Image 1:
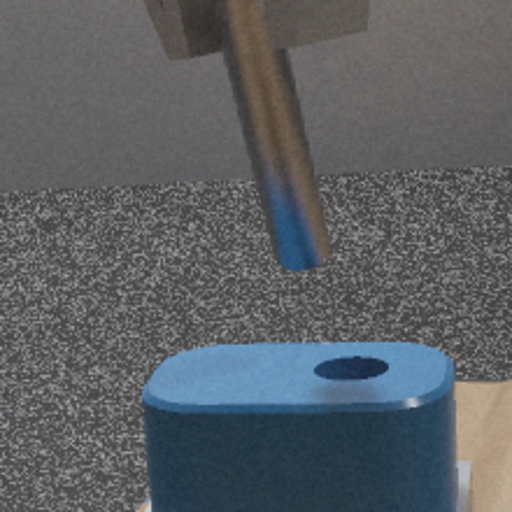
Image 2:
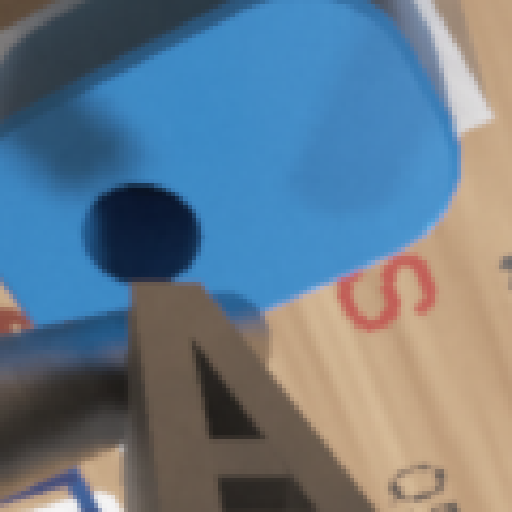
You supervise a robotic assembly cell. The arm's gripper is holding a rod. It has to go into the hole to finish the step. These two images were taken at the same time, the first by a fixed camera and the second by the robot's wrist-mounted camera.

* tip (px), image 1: [302, 248]
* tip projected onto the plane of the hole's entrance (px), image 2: [225, 235]
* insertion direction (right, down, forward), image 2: [0.13, -0.63, 0.77]
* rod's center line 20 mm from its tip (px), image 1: [279, 154]
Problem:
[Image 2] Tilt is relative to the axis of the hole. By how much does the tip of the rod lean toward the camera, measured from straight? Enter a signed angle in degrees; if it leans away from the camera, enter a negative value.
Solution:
-29°
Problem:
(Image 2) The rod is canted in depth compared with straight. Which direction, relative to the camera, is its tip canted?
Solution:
Away from the camera
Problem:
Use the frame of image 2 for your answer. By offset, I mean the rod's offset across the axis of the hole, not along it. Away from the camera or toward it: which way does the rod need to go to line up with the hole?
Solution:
away
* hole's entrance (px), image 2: [141, 235]
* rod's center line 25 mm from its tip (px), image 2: [135, 370]
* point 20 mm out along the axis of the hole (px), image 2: [127, 355]
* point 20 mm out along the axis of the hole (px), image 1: [344, 241]
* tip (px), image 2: [221, 343]
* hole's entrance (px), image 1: [351, 368]
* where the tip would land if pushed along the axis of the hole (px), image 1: [308, 361]
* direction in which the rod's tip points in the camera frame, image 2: [0.37, -0.14, 0.92]
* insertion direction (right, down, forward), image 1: [0.06, 0.95, 0.30]
